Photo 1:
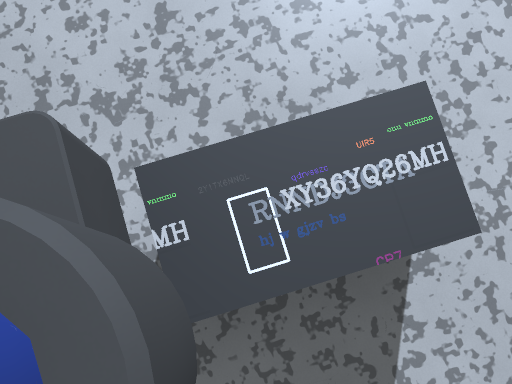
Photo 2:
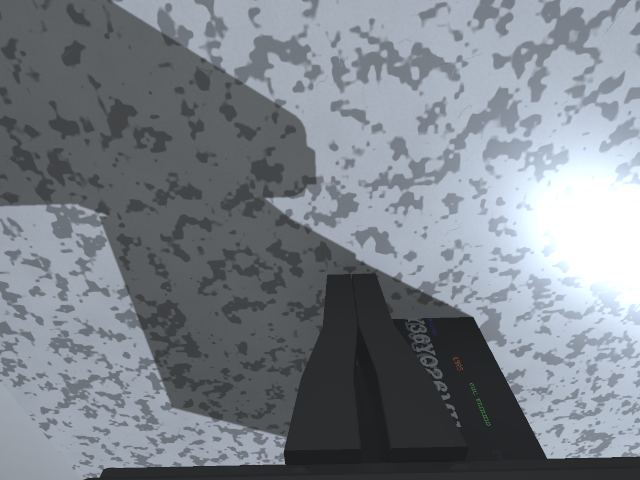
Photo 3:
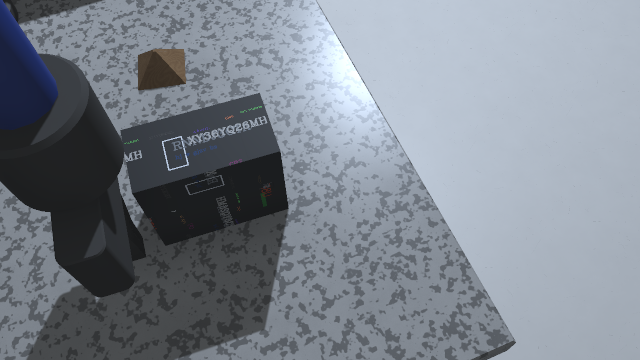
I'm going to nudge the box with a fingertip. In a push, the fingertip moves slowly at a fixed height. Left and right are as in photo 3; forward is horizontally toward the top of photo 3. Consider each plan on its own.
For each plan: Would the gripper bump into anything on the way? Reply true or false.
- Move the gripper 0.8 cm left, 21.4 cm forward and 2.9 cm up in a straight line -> true
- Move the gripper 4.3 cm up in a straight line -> false
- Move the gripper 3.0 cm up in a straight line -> false
